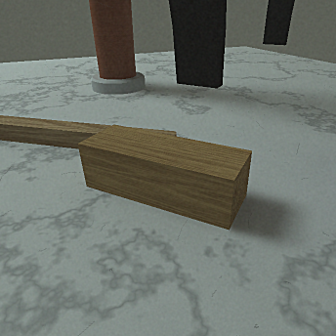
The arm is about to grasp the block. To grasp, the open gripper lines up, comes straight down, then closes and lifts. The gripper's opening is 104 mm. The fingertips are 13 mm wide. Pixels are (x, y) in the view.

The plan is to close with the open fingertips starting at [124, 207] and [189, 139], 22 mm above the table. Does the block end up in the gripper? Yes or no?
Yes
